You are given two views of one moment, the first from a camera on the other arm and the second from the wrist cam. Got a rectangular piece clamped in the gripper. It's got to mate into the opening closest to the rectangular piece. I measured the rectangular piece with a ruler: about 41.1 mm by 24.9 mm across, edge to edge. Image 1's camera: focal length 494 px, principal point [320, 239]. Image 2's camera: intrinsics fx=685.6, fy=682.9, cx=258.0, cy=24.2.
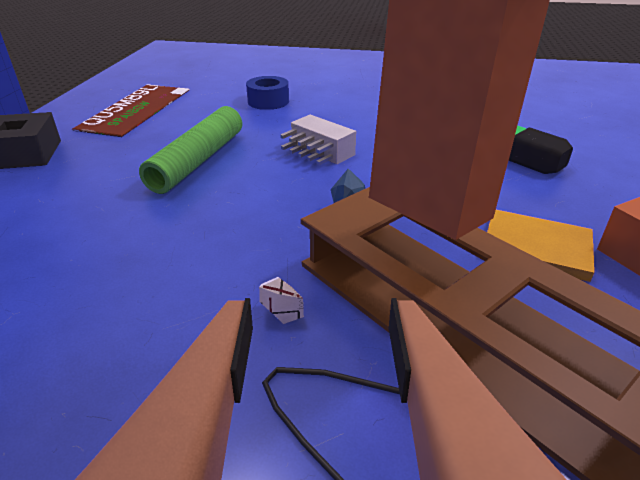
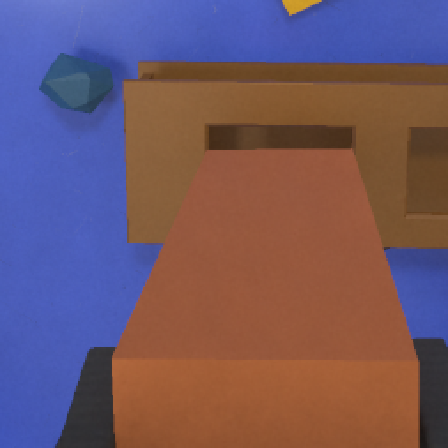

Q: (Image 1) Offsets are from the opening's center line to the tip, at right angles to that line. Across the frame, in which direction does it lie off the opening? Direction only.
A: right
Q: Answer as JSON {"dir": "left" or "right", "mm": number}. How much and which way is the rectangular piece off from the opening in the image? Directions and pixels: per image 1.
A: {"dir": "right", "mm": 0.6}
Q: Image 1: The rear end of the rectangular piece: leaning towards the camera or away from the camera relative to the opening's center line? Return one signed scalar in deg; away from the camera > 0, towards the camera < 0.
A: 5.0
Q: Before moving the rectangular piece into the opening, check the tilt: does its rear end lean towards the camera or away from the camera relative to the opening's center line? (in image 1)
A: Away
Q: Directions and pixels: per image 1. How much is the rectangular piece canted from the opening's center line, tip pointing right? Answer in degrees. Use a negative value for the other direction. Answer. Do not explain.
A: -1.3
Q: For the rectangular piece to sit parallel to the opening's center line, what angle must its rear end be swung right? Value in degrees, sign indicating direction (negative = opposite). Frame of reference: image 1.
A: -1.3
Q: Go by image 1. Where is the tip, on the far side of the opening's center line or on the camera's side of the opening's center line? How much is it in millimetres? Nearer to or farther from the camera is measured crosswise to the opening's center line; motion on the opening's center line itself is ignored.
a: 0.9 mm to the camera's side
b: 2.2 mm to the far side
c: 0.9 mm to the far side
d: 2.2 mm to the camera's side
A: c
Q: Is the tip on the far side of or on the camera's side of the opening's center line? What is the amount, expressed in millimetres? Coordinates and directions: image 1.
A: Far side, 0.9 mm
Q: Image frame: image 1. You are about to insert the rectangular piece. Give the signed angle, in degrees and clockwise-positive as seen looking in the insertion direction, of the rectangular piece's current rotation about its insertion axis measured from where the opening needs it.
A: -1.9°
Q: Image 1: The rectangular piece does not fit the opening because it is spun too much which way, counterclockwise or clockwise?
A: counterclockwise
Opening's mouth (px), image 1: [422, 245]
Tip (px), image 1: [429, 207]
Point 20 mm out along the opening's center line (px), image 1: [428, 203]
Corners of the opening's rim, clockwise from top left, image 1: [359, 234], [404, 210], [488, 256], [444, 287]
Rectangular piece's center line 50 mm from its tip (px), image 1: [452, 75]
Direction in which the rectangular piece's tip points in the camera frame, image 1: [-0.04, 0.85, 0.52]
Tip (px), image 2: [280, 192]
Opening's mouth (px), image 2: [279, 171]
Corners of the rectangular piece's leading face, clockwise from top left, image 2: [206, 149], [352, 148], [353, 234], [209, 234]
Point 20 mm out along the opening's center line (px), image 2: [280, 199]
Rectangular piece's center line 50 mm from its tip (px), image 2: [275, 271]
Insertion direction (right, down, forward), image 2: [0.02, -0.18, 0.98]
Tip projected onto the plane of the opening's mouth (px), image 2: [279, 168]
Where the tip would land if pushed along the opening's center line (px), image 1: [423, 244]
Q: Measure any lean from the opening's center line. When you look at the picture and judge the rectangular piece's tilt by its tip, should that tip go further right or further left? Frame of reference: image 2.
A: The tip should go further left.
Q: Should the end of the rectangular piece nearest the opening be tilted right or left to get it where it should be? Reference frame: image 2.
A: left
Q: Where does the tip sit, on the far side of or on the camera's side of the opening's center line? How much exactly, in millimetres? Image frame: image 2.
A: Camera's side, 1.1 mm
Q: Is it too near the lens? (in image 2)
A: Yes
